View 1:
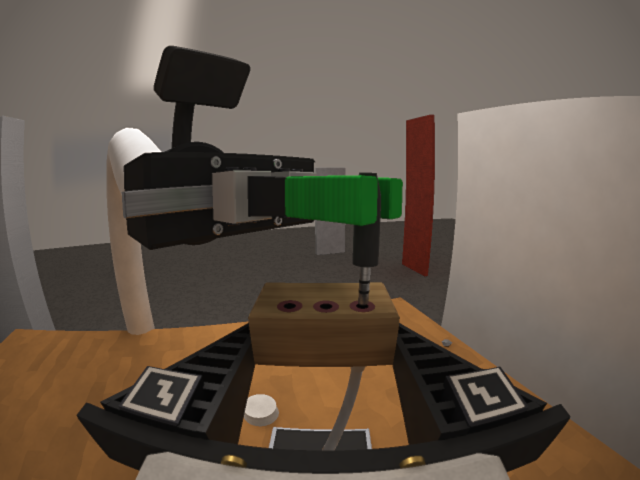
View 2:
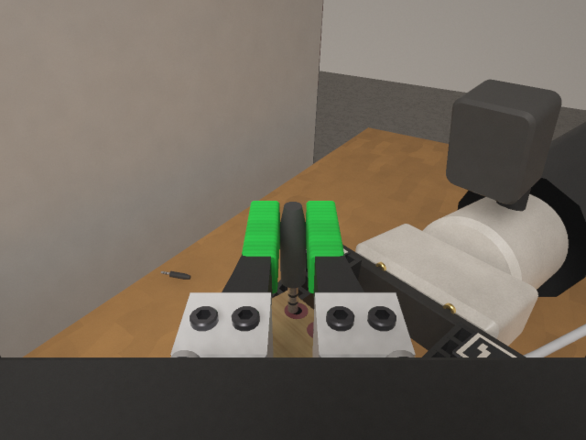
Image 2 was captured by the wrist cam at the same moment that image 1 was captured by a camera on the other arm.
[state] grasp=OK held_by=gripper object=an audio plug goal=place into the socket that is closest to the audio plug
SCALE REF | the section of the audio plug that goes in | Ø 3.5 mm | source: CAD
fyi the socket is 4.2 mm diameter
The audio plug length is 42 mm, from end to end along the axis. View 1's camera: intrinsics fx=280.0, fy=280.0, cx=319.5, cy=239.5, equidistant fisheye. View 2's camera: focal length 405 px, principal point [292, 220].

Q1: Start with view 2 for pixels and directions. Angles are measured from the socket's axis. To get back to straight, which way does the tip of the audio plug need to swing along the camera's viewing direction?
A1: Toward the camera

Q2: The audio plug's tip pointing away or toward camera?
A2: away

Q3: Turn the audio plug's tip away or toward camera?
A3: toward

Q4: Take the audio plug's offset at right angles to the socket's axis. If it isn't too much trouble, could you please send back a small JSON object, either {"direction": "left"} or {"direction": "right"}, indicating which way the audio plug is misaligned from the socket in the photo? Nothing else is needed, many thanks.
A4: {"direction": "left"}

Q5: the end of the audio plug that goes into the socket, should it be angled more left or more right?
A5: left

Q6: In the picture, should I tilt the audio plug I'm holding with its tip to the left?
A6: Yes
